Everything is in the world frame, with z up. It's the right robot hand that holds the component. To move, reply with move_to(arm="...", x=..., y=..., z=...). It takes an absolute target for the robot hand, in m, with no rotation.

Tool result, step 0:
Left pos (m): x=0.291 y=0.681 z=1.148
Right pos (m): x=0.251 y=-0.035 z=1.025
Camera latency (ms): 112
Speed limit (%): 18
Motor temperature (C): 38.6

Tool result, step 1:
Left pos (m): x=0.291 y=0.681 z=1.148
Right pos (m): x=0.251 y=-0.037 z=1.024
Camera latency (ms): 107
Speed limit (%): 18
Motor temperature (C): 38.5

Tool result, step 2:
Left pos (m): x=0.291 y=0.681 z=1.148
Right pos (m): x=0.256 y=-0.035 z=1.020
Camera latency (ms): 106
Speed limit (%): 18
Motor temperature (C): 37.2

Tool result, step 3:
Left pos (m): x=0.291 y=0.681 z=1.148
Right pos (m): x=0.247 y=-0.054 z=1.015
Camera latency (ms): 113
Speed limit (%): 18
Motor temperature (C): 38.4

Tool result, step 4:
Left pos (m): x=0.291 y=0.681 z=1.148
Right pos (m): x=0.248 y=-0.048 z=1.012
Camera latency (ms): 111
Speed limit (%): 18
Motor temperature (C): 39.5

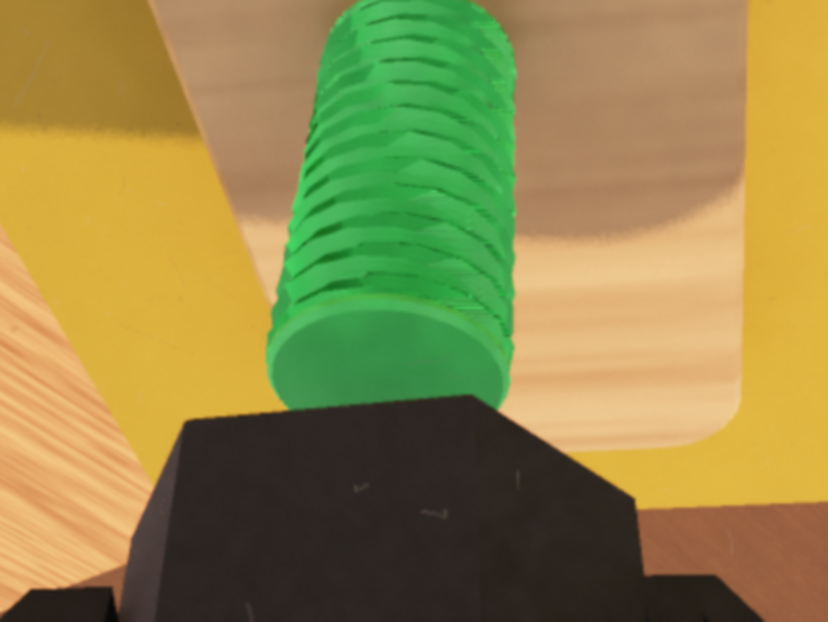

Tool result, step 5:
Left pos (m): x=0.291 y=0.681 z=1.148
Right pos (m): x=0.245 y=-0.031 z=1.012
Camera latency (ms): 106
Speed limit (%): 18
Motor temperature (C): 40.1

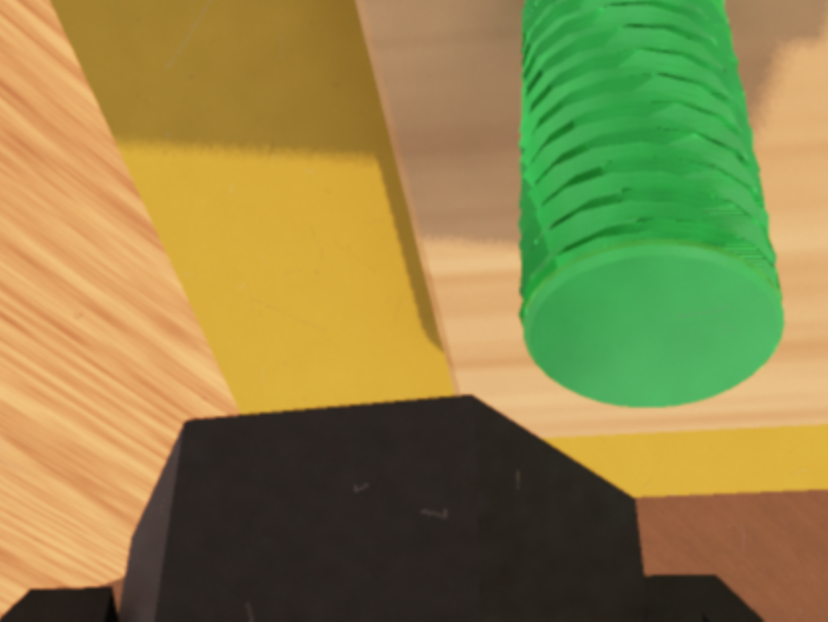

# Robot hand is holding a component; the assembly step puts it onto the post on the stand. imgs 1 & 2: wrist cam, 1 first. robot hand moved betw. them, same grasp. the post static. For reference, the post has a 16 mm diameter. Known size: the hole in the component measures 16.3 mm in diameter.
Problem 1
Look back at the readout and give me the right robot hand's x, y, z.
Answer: x=0.245 y=-0.031 z=1.012
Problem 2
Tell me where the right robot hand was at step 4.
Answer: x=0.248 y=-0.048 z=1.012
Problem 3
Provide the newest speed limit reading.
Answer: 18%
